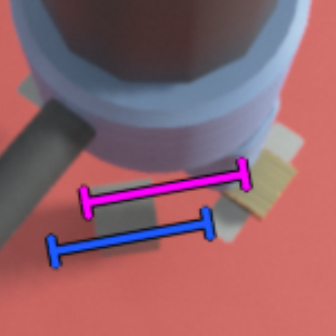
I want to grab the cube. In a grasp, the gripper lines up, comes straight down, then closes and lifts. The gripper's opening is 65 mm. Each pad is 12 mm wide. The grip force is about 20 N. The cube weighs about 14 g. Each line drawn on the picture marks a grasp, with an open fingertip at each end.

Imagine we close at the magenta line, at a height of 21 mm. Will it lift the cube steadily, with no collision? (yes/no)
yes
